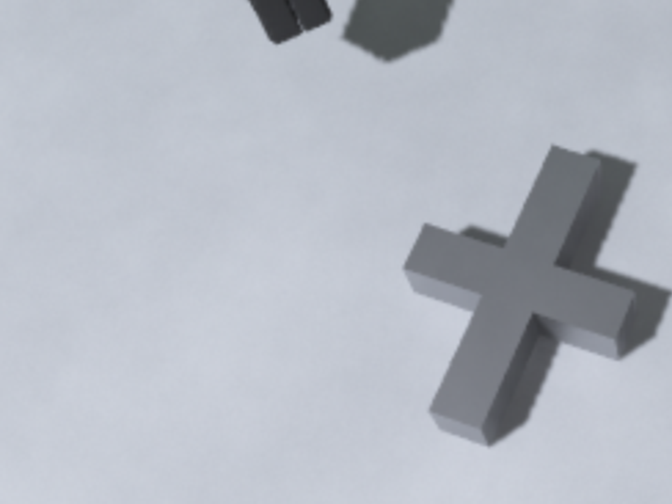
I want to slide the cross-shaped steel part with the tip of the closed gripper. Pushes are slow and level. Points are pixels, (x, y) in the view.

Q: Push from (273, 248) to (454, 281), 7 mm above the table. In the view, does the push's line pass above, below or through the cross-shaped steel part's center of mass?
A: Through it

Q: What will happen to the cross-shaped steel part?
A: It slides along with almost no turn.
